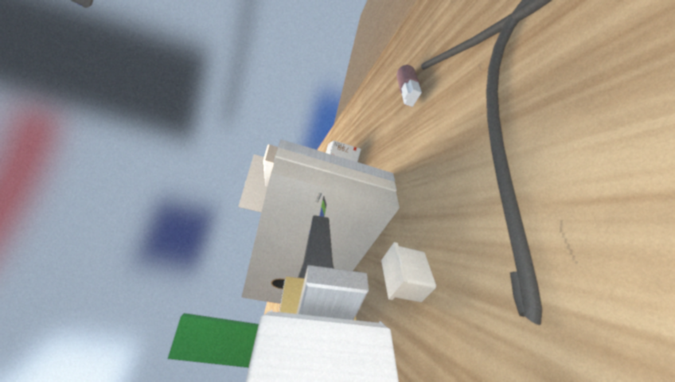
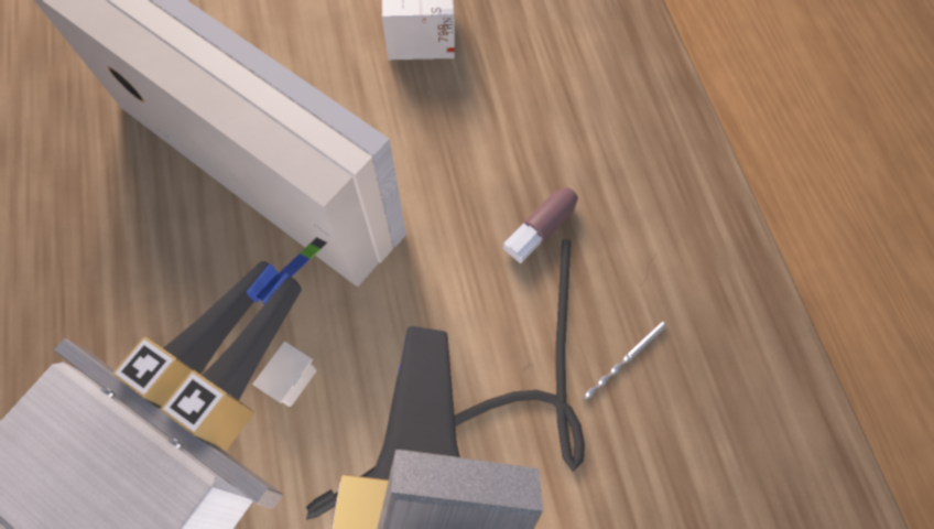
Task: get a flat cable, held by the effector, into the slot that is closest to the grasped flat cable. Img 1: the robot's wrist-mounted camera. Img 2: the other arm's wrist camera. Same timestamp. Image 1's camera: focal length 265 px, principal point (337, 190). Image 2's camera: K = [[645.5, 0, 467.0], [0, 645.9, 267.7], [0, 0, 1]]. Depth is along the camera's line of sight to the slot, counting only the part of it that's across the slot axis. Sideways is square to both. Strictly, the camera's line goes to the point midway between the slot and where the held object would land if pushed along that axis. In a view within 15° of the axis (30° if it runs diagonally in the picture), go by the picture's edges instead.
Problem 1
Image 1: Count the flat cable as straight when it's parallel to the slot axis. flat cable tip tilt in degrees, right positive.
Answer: 5

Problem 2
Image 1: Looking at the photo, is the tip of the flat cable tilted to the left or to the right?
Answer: To the right.

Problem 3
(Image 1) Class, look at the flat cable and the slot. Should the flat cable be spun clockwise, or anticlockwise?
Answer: clockwise

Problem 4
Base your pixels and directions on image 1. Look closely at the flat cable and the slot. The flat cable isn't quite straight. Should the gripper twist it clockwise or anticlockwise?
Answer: clockwise

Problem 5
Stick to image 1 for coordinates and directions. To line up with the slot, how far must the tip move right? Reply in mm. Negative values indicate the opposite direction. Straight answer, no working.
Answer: -4.2

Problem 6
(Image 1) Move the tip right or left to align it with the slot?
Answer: Left

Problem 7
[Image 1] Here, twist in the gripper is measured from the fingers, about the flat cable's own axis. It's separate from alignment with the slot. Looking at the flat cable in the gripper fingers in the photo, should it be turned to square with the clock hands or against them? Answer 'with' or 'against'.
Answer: with
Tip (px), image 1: (325, 200)
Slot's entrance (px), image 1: (318, 198)
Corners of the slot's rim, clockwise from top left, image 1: (319, 192), (322, 193), (317, 203), (315, 202)
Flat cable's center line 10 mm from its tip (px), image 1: (322, 211)
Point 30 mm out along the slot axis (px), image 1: (315, 235)
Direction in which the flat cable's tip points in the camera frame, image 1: [0.10, -0.67, 0.74]
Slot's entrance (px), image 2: (320, 229)
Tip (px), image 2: (322, 239)
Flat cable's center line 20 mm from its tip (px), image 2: (287, 273)
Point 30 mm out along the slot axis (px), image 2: (269, 283)
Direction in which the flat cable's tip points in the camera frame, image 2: [0.63, -0.69, 0.37]
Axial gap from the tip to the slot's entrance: 2.3 mm
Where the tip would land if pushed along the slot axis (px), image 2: (325, 236)
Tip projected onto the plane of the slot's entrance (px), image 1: (325, 197)

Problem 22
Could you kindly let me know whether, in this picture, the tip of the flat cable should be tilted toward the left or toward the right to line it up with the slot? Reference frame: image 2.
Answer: The tip should be tilted toward the left.
